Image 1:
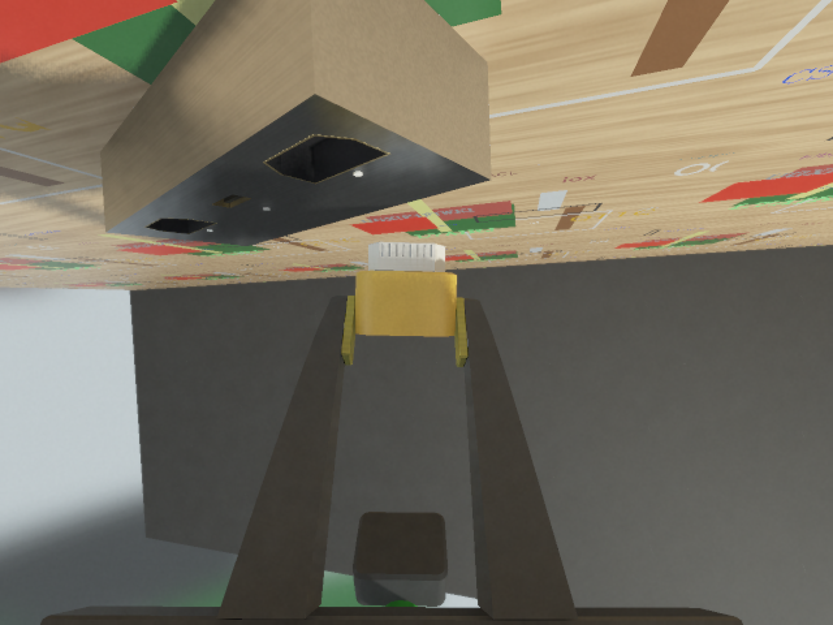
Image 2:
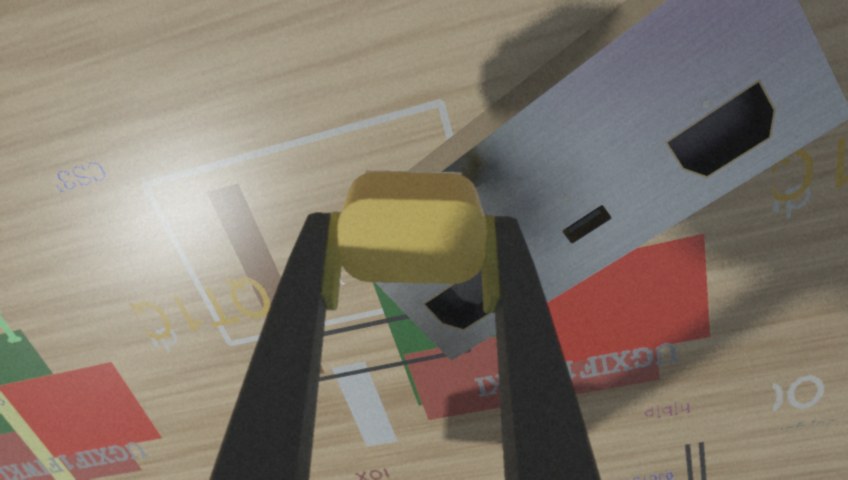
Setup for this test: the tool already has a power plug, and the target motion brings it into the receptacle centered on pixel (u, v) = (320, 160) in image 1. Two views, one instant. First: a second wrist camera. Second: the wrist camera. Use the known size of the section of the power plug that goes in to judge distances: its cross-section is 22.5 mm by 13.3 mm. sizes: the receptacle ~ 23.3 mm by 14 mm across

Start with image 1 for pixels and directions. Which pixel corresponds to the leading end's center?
(407, 245)

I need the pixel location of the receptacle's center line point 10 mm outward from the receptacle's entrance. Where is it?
(322, 211)

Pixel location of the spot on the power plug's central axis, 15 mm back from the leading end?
(406, 296)

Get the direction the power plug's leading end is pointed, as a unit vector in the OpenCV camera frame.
[0.02, -1.00, -0.04]

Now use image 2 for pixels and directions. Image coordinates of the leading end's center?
(413, 197)

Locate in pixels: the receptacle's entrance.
(470, 299)

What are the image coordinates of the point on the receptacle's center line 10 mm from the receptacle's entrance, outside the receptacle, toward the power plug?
(471, 319)

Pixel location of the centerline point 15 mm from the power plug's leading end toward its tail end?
(412, 221)

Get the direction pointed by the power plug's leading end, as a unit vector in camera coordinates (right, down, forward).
[-0.01, -0.43, 0.90]

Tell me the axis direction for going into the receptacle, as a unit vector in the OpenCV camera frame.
[0.05, -0.44, 0.90]

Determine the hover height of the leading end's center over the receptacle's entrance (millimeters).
11.7

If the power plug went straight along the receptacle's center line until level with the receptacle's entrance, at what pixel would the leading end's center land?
(416, 181)

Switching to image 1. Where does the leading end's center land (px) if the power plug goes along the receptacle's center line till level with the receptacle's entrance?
(405, 205)

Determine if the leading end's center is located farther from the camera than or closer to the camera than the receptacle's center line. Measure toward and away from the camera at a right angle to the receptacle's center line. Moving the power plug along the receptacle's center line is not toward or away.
farther

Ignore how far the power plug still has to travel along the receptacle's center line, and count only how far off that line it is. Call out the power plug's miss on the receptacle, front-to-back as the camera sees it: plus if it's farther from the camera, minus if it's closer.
+34.2 mm

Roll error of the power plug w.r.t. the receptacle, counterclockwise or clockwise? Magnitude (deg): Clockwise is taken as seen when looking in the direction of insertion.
41° clockwise

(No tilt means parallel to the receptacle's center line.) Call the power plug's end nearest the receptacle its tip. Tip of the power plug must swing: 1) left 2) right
1

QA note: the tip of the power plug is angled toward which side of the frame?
Right

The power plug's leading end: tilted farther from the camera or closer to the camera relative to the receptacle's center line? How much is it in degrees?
1° closer

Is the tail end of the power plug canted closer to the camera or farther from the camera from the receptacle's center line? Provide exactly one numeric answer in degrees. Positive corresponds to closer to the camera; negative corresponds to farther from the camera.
-1

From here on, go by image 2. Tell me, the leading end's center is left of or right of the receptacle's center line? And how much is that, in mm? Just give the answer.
16.1 mm left
